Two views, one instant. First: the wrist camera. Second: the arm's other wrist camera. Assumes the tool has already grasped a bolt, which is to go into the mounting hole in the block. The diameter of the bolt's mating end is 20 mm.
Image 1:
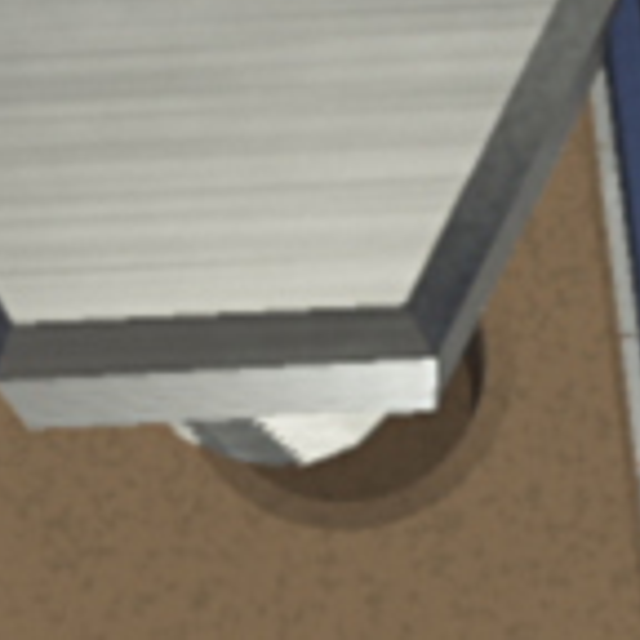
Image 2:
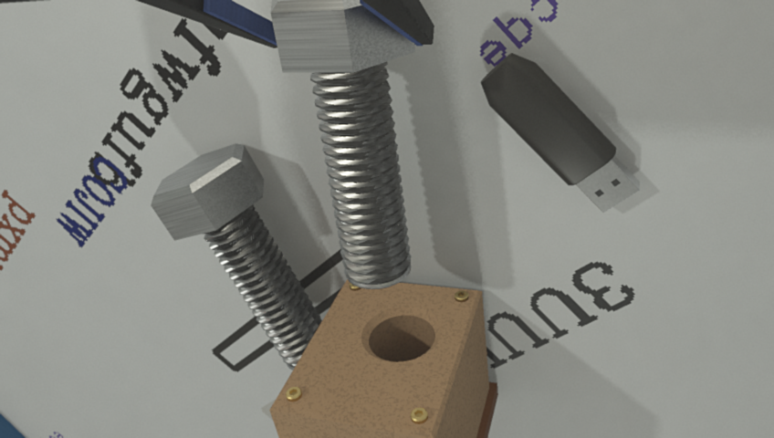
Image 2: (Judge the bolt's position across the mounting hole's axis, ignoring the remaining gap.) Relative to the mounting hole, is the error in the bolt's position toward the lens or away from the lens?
Away from the lens
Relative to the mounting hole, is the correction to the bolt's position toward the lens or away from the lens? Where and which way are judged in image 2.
Toward the lens
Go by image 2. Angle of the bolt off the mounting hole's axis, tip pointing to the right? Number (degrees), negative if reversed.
-1.5
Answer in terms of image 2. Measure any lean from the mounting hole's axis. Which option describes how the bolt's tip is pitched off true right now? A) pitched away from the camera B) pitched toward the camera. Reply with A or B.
B
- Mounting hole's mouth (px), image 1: [342, 351]
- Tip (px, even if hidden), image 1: [275, 314]
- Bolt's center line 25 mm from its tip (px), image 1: [258, 239]
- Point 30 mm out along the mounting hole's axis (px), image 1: [335, 303]
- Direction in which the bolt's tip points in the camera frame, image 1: [0.03, 0.39, 0.92]
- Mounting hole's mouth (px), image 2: [401, 332]
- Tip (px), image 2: [378, 271]
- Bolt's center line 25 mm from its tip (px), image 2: [367, 195]
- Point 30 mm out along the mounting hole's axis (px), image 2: [387, 254]
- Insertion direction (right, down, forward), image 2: [0.14, 0.84, 0.53]
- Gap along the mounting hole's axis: 23.1 mm
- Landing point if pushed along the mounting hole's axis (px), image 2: [389, 330]
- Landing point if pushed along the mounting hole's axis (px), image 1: [287, 350]
